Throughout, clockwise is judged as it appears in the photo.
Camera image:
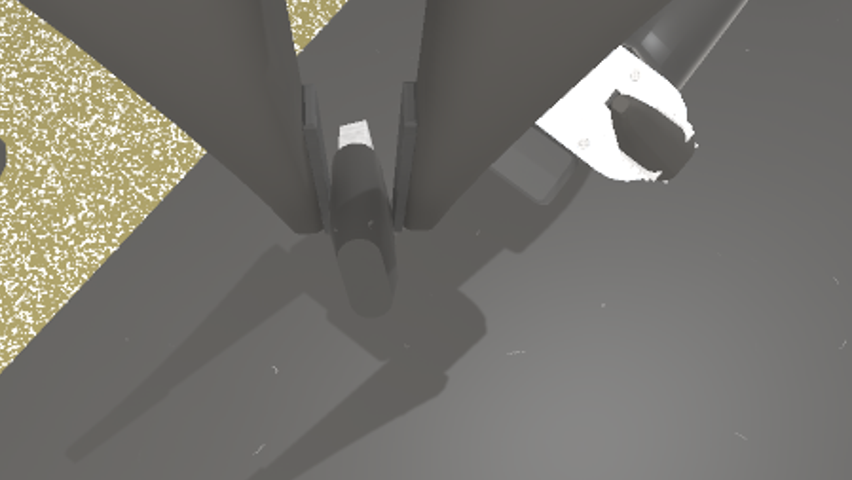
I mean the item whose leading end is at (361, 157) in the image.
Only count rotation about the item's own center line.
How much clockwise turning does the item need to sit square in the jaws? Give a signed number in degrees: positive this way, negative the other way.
+12
